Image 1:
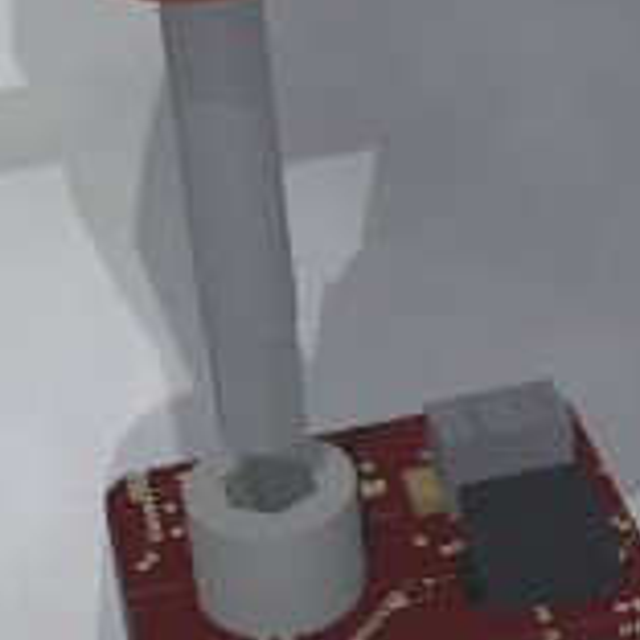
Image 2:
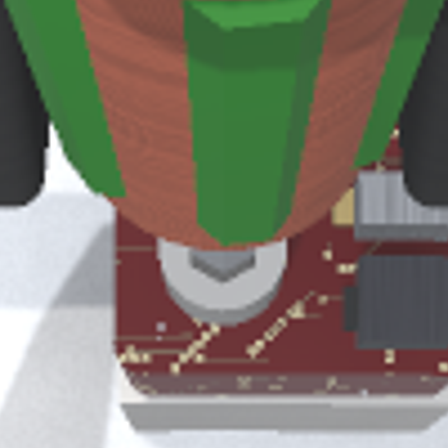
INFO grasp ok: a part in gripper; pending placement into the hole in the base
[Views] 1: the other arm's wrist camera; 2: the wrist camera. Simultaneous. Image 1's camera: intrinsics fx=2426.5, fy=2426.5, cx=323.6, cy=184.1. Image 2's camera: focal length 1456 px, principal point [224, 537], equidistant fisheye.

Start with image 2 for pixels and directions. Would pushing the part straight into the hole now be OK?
Yes. It's lined up and straight, so guide it straight in.
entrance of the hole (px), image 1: [269, 484]
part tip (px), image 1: [264, 433]
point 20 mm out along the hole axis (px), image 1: [240, 257]
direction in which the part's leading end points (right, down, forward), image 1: [0.09, 0.86, 0.50]
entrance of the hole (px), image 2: [222, 247]
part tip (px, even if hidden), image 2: [223, 238]
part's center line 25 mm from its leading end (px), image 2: [223, 170]
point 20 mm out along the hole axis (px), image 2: [222, 198]
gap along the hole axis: 4.8 mm
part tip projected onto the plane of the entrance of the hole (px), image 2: [223, 249]
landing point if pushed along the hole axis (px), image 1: [270, 485]
